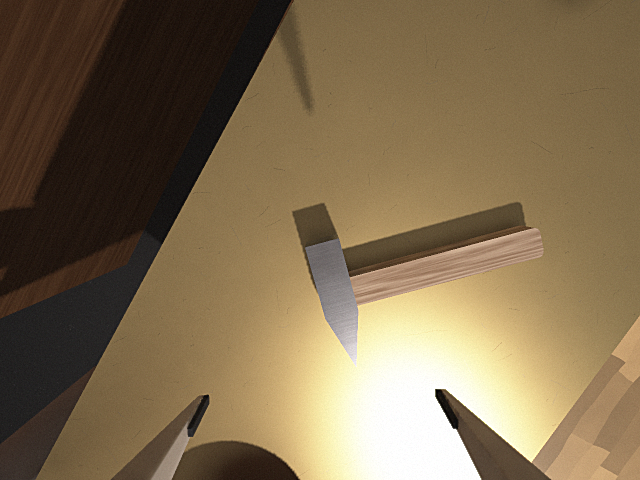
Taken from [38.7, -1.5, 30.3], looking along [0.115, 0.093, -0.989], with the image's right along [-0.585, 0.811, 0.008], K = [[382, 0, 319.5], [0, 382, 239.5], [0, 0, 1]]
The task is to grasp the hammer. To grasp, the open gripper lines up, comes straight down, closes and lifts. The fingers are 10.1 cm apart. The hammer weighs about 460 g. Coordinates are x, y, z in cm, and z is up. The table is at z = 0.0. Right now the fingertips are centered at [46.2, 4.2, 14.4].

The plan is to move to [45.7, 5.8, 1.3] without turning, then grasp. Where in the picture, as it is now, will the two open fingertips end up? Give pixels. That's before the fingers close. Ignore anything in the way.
[276, 311] and [403, 308]

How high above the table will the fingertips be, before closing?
1.3 cm

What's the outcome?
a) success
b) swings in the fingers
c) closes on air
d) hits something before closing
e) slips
a
